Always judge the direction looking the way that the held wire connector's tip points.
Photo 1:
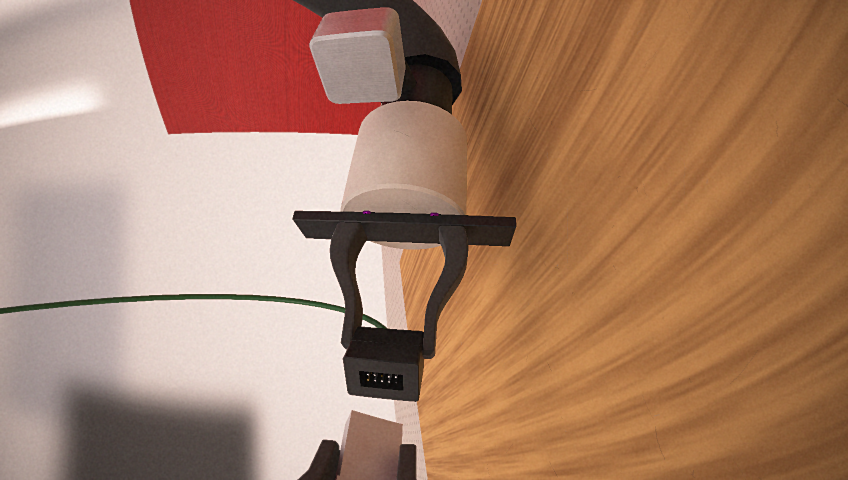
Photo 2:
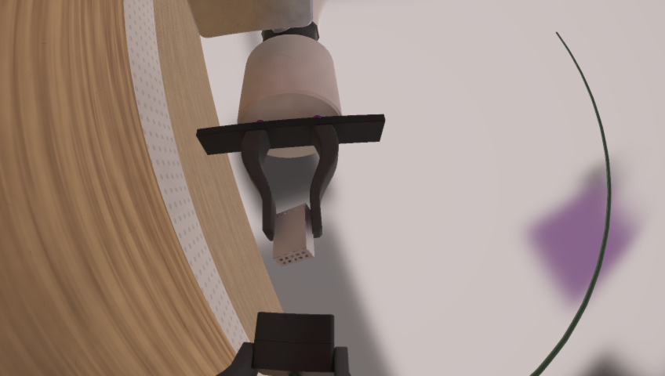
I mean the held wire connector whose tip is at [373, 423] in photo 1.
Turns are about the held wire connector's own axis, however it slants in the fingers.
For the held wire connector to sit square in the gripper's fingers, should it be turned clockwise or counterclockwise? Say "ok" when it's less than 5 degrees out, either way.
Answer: Counterclockwise
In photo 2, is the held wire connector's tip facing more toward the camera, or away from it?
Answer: Toward
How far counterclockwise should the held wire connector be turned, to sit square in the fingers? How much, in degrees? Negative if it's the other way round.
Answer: 22
